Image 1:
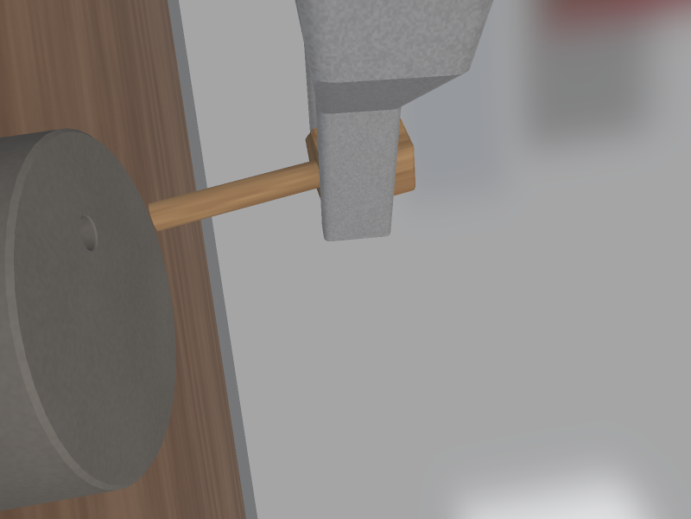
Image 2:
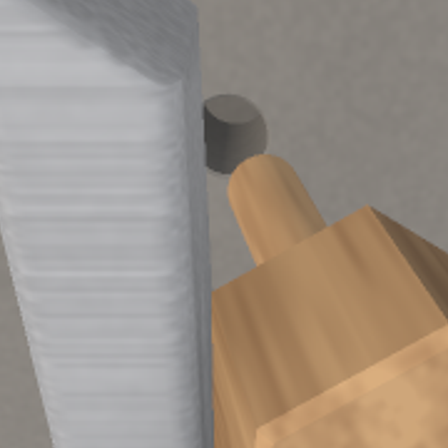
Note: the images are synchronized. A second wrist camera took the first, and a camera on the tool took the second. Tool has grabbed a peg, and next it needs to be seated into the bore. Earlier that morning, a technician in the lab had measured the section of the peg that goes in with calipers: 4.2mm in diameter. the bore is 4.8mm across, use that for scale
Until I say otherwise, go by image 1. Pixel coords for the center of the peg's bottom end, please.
[153, 217]

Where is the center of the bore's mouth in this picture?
[88, 233]

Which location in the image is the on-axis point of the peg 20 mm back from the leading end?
[287, 181]

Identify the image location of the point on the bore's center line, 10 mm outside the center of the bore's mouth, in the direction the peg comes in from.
[161, 222]

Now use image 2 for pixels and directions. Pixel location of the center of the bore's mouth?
[228, 137]

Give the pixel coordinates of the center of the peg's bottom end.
[264, 190]

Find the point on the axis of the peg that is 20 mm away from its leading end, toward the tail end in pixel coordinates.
[331, 323]

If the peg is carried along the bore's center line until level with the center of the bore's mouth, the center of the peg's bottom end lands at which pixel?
[266, 146]

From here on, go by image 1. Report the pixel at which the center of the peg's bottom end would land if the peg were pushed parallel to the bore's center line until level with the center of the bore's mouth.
[94, 226]

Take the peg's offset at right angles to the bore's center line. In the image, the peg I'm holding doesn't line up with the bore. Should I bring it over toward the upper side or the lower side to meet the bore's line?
lower

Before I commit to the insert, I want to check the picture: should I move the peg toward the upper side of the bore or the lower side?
Move it toward the lower side in the picture.

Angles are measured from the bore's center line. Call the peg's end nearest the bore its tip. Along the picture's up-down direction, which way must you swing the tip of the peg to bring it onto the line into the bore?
Upward

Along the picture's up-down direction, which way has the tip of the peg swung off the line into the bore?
Downward

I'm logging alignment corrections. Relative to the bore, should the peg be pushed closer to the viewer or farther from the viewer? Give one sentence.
It should be pushed closer to the viewer.

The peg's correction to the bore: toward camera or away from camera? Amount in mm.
Toward camera, 2.3 mm.

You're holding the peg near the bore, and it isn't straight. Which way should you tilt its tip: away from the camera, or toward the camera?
away

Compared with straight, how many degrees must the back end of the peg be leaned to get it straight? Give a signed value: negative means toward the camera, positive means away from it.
-8°

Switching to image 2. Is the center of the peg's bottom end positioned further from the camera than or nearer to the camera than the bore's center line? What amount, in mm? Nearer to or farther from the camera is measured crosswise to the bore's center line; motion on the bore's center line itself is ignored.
0.3 mm further
